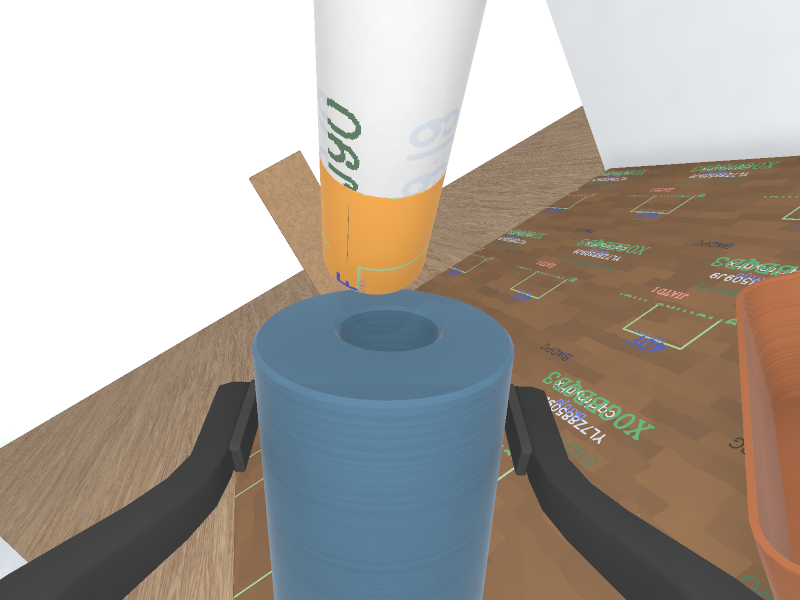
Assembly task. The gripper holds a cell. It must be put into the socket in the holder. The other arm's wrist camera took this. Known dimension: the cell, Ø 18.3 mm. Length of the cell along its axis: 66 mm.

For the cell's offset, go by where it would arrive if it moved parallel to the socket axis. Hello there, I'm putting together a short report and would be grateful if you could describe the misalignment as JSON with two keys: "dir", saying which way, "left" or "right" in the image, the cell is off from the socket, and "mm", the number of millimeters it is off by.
{"dir": "left", "mm": 3}
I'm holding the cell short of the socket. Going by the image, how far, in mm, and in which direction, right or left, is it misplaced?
3 mm, left
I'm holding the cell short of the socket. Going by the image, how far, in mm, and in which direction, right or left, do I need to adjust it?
3 mm, right
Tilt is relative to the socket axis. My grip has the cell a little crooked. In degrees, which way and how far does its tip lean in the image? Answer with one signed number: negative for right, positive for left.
4°
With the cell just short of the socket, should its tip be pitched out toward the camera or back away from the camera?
Out toward the camera
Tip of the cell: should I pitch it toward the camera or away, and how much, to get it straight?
Toward, 35°
